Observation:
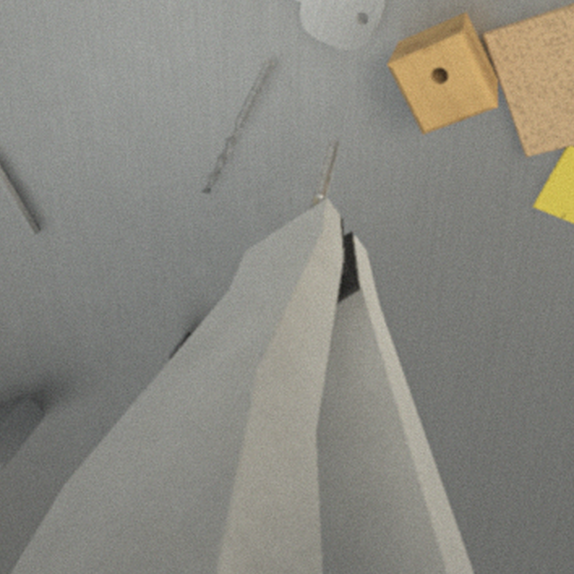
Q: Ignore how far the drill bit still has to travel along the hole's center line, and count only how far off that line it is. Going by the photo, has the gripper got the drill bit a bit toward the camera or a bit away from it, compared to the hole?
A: A bit away from the camera, 28.1 mm.
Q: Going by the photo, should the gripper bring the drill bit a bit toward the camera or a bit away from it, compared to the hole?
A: A bit toward the camera, 28.1 mm.
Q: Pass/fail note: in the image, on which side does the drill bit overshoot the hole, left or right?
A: Left
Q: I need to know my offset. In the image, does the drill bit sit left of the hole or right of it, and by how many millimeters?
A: Left of it, 20.0 mm
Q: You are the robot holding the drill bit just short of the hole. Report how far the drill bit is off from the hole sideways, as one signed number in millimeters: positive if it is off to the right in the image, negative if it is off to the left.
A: -20.0 mm
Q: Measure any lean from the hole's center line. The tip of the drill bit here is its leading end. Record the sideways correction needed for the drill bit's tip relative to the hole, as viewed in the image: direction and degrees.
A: Right, 7°
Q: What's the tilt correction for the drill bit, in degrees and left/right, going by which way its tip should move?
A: 7° right
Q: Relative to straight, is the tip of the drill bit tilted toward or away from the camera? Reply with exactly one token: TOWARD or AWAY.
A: TOWARD
